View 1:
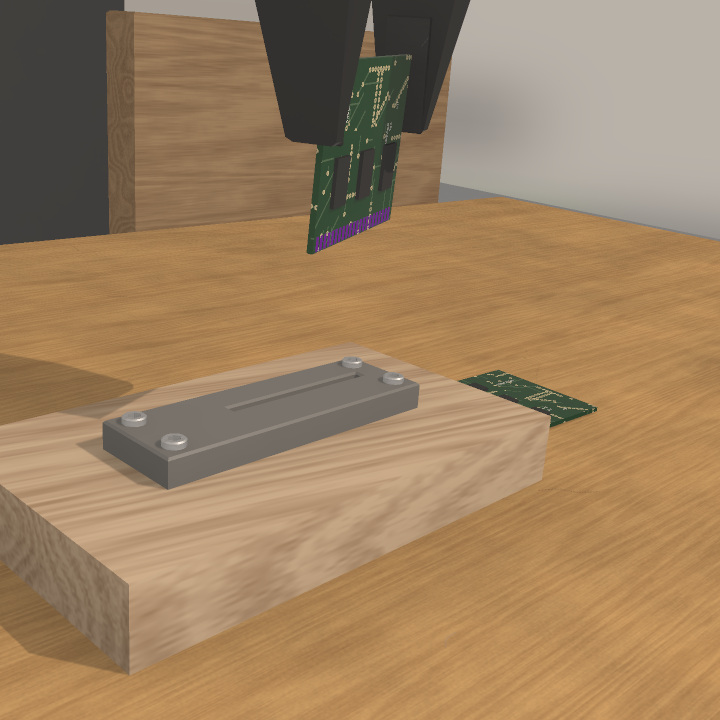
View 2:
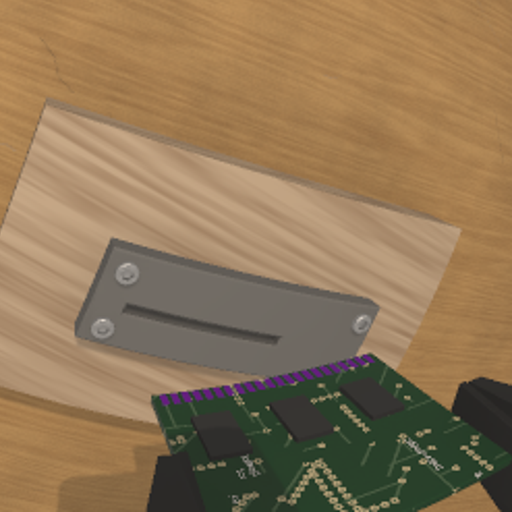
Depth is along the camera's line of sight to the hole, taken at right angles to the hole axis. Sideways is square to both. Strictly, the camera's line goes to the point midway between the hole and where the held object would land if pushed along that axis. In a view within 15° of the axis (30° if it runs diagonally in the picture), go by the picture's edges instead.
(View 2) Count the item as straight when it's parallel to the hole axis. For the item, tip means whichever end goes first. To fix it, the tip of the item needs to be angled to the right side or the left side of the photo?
It needs to be angled to the right side.
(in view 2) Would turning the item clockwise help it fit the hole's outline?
Yes.
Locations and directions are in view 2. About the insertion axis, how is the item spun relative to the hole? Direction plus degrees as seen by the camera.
CCW 20°
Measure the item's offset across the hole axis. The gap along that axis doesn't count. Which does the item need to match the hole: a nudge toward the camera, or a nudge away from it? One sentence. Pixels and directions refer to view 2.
It needs a nudge away from the camera.
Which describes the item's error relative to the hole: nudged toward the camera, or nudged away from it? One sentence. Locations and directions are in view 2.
It's nudged toward the camera.
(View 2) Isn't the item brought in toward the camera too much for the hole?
Yes
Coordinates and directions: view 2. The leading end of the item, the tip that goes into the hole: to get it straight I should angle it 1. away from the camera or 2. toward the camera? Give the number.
2
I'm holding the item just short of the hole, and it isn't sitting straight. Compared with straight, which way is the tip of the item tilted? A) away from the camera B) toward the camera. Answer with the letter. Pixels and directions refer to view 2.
A
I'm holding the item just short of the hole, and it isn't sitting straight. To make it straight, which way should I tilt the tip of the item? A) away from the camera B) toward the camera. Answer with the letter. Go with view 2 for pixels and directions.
B
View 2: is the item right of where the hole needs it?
yes
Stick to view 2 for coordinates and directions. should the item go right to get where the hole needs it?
no
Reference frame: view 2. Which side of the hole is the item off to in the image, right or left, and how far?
Right, 6.3 mm
